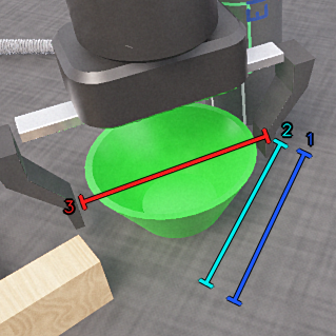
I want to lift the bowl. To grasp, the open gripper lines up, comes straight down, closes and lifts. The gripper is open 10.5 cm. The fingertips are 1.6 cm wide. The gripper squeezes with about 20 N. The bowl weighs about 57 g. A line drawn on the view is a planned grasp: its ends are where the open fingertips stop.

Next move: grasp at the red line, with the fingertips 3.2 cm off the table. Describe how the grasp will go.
It's held firmly, and lifts cleanly.
